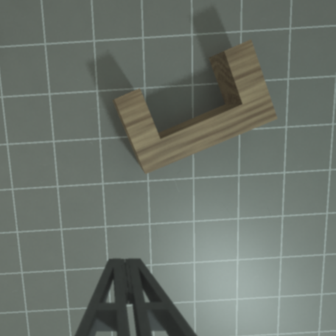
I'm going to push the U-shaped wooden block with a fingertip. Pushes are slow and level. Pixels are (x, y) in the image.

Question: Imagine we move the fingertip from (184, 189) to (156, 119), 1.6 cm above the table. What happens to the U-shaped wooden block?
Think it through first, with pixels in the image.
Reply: In the image, it goes mostly up.
The center of mass is at (193, 117).
The push's line passes left of the center of mass.
Pushing up, left of the center of mass, turns it clockwise.
Answer: It slides, and turns clockwise by about 30° (seen from above).
